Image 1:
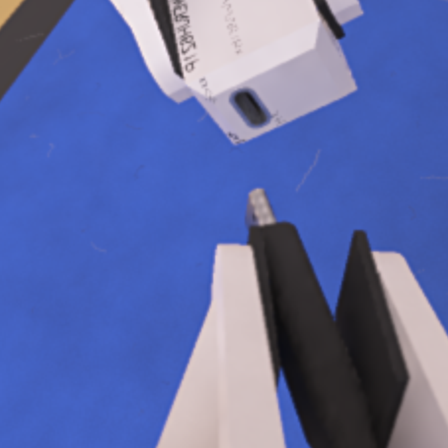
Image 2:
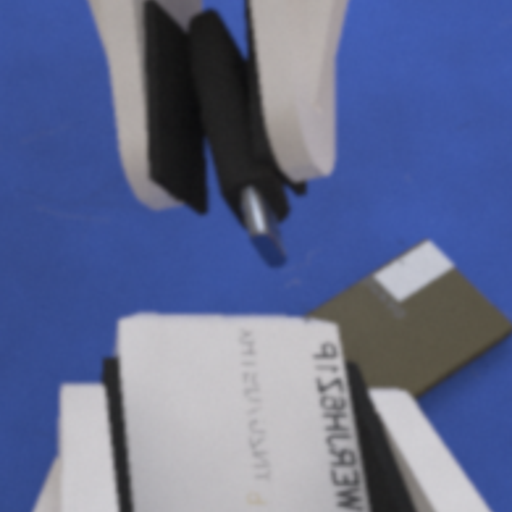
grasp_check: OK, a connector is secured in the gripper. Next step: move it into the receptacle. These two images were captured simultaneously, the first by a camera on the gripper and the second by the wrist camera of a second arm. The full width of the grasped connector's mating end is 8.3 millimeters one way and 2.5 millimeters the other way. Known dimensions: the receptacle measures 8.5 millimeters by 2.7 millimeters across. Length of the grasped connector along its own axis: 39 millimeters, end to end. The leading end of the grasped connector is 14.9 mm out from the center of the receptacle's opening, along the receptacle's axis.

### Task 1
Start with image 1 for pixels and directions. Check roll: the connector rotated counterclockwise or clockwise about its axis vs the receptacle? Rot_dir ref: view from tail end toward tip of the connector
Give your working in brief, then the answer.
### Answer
Across its tip, its midline runs from [245, 207] to [262, 204]
Matched to the receptacle, that would run from [246, 210] to [262, 202]
So it's rolled about 31° clockwise
Answer: clockwise
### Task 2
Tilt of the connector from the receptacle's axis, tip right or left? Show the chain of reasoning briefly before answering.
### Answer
Tip at [254, 206]
30 mm back along its center line: [328, 400]
If it were straight, that would be at [304, 407]
The difference has a component of 24.9 px right
At about 8.51 px/mm, that's 24.9 / 8.51 = 2.9 mm
Its tail end leans asin(2.9 / 30) = 6° that way, so its tip points left
Answer: left
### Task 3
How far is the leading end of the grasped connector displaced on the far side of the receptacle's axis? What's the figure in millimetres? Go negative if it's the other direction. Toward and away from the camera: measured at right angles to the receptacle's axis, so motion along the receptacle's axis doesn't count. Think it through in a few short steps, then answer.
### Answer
Image 1: tip at [254, 206], receptacle at [250, 108]
Image 2: tip at [269, 251], receptacle at [253, 346]
Let g be the gap along the axis, d the offset away from image 1's camera, and s the offset to the right in image 1
s ≈ -3.1 mm
In image 1 it looks 13.6 mm out along the axis: 0.74 g + 0.67 d + 0.01 s = 13.6
In image 2 it looks 10.8 mm out along the axis: 0.86 g - 0.52 d - 0.01 s = 10.8
Solving: g = 14.9 mm, d = 3.9 mm
Answer: 3.9
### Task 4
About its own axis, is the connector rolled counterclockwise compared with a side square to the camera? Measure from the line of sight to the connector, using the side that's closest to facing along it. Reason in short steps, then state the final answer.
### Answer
Across its tip, its midline runs from [245, 207] to [262, 204]
Square to the camera, that would run from [246, 209] to [262, 203]
So it's rolled about 19° clockwise
Answer: no
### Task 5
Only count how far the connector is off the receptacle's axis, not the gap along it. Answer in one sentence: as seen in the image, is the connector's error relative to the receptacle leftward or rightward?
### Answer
Its error is leftward.
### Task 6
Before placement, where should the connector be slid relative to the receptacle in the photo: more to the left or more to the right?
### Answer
It should be slid more to the right.
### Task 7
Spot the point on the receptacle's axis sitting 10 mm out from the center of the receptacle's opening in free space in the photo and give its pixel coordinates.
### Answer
[264, 158]
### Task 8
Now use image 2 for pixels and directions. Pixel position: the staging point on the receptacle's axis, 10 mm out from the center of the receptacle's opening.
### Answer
[244, 270]
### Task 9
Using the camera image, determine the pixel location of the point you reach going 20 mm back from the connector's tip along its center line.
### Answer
[236, 127]
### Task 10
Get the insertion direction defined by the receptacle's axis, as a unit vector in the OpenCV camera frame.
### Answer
[0.00, 0.82, -0.57]
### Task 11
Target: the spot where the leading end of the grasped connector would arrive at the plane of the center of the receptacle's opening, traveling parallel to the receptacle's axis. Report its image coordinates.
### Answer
[284, 361]
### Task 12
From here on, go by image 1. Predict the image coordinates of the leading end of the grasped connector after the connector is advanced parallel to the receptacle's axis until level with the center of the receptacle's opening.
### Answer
[235, 129]
